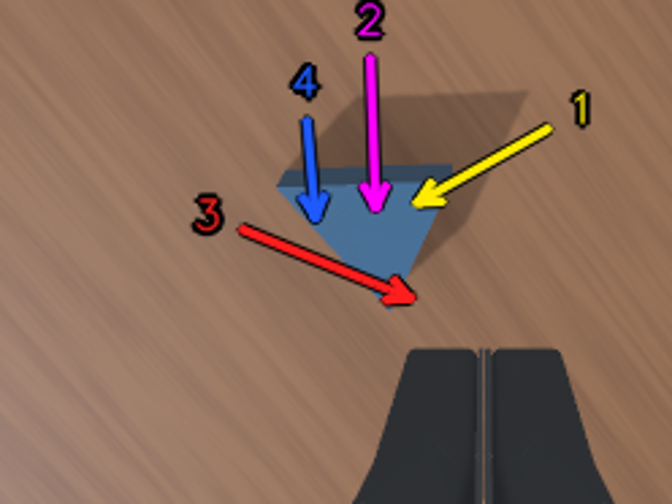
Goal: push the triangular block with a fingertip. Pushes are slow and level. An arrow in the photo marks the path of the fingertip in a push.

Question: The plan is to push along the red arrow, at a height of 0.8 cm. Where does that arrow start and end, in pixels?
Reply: From (242, 229) to (410, 298)

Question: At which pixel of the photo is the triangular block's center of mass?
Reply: (375, 217)

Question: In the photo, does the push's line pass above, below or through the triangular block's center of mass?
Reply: Below it

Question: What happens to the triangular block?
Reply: It slides, and turns counterclockwise by about 20° (seen from above).
